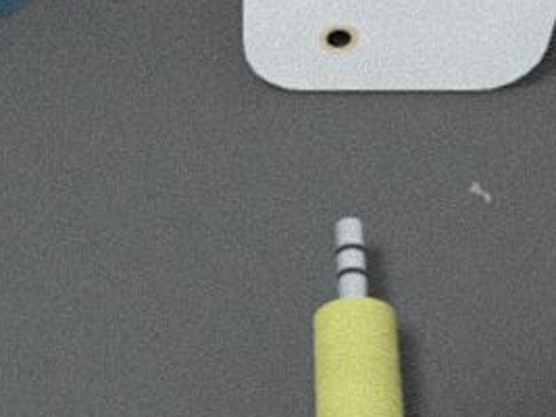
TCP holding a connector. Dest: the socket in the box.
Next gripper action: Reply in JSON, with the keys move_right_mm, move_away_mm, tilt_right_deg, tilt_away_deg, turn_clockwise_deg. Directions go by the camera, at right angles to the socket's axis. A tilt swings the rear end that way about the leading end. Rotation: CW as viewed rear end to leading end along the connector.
{"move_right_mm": 0.0, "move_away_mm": 0.0, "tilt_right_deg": 0, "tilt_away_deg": 0, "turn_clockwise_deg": 0}

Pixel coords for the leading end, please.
x=349, y=223

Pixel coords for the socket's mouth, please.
x=338, y=38

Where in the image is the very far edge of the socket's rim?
x=339, y=48

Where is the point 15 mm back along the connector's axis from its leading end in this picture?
x=354, y=326

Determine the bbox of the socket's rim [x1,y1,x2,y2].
[325, 28, 351, 48]

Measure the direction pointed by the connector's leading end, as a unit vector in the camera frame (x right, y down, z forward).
[0.00, -0.84, 0.54]

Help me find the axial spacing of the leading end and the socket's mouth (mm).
32

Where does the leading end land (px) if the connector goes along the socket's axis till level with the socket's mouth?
x=338, y=38

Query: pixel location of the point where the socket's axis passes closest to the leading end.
x=349, y=223

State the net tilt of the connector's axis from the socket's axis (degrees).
0
